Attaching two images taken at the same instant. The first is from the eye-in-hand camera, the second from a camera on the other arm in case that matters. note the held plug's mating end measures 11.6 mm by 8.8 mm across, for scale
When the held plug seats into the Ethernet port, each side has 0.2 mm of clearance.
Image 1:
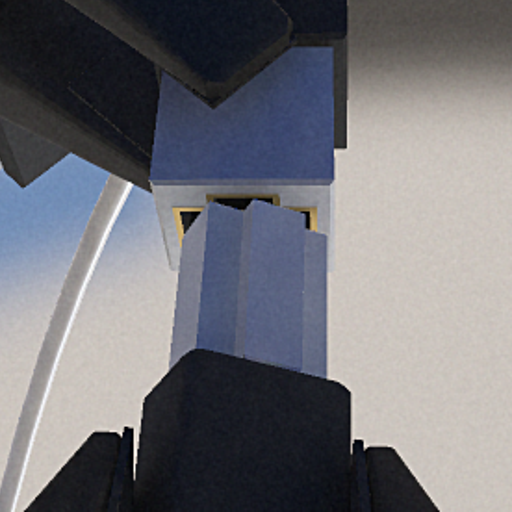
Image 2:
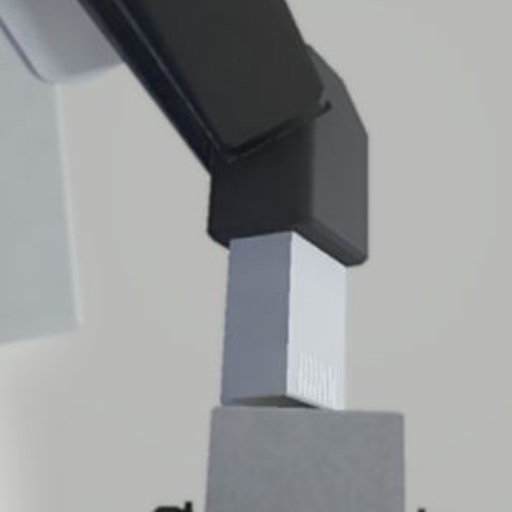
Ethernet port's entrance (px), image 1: [246, 231]
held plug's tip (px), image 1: [254, 234]
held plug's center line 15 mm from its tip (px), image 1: [245, 390]
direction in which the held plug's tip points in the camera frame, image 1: [0.06, -0.76, 0.65]
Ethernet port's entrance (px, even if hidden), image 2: [307, 424]
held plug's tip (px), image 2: [284, 407]
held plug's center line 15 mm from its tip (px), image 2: [289, 252]
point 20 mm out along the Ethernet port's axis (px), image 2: [312, 217]
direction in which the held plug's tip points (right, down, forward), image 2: [-0.03, 0.92, -0.39]
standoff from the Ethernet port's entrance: 1.6 mm
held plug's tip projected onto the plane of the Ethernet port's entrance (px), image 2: [284, 425]
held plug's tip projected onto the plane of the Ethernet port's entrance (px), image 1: [255, 219]
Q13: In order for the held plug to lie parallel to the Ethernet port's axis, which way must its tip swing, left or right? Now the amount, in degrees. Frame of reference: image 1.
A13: 1° left
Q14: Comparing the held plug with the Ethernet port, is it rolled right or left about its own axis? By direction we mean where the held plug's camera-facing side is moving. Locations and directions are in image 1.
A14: right
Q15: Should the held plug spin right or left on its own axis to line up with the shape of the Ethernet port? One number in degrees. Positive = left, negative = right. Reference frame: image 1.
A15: 27
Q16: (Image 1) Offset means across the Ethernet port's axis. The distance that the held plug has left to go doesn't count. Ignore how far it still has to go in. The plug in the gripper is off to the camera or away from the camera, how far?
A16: To the camera, 2.2 mm.
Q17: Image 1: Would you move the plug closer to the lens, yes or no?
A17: No
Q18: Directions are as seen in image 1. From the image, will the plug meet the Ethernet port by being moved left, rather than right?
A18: Yes
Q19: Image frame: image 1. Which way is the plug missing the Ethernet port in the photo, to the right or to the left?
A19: It's missing it to the right.
